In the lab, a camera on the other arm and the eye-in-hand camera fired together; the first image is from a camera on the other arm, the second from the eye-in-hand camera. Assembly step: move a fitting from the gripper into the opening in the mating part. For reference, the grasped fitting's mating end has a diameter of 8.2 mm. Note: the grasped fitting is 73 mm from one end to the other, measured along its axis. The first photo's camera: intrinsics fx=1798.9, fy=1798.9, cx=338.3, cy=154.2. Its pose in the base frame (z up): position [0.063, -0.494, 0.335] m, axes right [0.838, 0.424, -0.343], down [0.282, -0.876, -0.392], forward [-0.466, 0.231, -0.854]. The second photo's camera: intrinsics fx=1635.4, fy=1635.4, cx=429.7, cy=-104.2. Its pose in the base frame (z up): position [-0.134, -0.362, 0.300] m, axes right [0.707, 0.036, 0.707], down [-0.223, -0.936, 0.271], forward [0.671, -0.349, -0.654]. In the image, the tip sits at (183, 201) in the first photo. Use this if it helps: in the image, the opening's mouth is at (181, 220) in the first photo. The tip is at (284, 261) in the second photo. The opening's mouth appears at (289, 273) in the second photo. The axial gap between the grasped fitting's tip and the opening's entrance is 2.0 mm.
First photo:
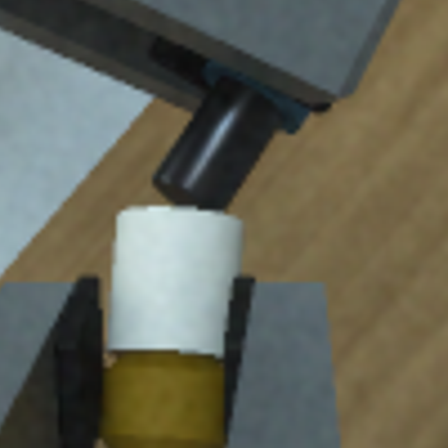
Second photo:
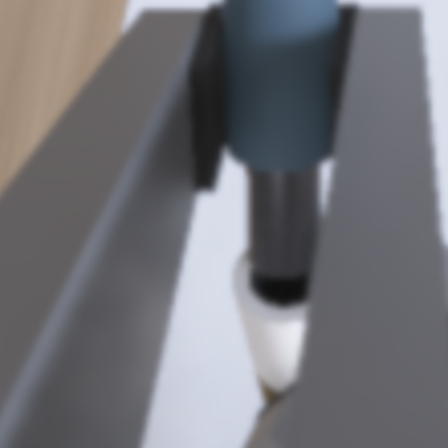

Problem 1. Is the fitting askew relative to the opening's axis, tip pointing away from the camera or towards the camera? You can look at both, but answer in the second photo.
towards
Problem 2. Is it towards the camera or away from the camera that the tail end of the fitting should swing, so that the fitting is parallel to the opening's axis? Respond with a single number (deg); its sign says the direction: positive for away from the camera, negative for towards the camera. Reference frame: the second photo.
-26
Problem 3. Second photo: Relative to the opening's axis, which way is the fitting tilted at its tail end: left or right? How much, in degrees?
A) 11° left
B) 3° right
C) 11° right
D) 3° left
C
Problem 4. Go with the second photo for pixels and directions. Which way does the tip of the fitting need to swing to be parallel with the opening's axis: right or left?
right
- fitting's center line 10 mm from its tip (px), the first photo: (236, 122)
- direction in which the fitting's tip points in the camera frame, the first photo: [-0.51, 0.81, -0.29]
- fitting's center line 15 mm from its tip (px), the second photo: (282, 132)
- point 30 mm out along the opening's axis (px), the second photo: (247, 90)
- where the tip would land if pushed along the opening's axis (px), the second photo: (287, 271)
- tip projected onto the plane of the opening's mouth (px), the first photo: (182, 220)
